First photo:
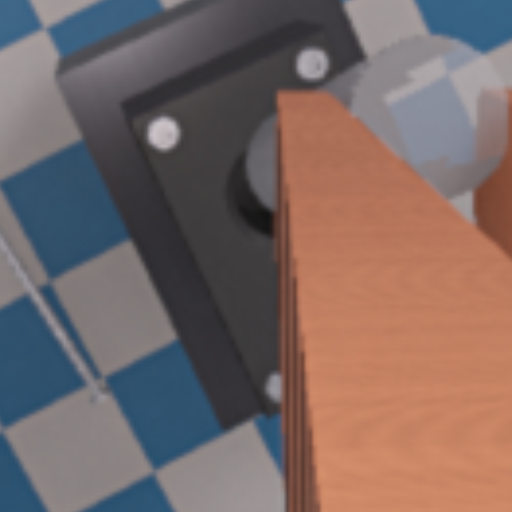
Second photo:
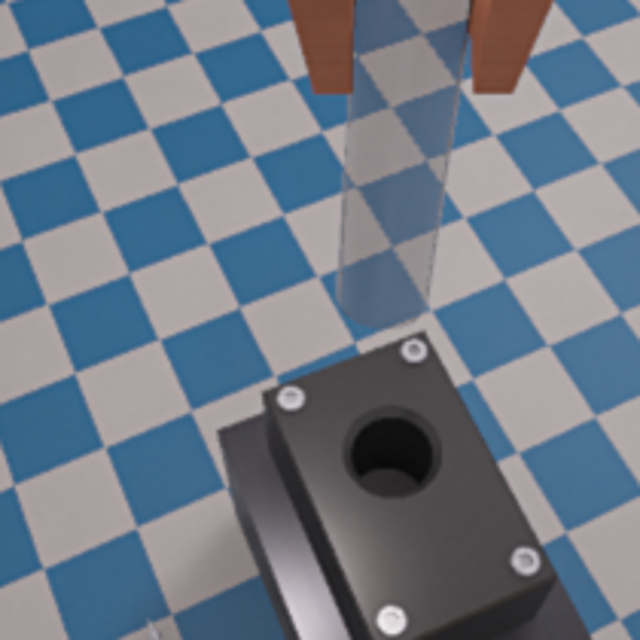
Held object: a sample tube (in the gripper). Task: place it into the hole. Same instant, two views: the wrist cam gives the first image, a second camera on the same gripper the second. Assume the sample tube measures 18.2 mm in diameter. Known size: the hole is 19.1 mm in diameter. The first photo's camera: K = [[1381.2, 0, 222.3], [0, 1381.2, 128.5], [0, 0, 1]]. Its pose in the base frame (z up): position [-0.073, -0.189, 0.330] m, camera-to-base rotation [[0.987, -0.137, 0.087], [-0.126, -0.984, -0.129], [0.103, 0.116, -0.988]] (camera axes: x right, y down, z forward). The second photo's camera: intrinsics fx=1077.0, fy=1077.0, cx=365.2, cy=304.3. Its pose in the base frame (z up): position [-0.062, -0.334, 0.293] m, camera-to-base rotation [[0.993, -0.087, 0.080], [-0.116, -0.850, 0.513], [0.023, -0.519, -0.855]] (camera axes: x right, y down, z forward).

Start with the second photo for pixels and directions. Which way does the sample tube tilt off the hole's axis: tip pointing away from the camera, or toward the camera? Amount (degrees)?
toward, 12 deg
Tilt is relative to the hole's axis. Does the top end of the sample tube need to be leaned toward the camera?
Yes
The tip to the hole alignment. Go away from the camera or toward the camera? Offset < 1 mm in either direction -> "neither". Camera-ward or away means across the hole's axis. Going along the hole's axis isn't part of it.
toward
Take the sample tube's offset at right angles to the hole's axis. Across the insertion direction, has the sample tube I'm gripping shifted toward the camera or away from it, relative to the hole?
It has shifted away from the camera.
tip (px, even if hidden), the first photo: [301, 163]
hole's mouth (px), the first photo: [283, 192]
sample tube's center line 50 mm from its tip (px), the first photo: [377, 136]
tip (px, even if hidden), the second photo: [382, 298]
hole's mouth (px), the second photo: [392, 451]
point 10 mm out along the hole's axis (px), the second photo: [394, 432]
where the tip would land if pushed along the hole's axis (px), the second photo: [375, 401]
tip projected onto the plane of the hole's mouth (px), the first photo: [263, 130]
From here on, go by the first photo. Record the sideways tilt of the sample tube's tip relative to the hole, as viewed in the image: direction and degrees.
Left, 2°
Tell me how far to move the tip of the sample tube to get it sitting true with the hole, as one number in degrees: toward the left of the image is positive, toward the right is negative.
-2°
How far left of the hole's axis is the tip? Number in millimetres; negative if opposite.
4.0
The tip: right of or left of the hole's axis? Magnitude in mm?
left, 4.0 mm
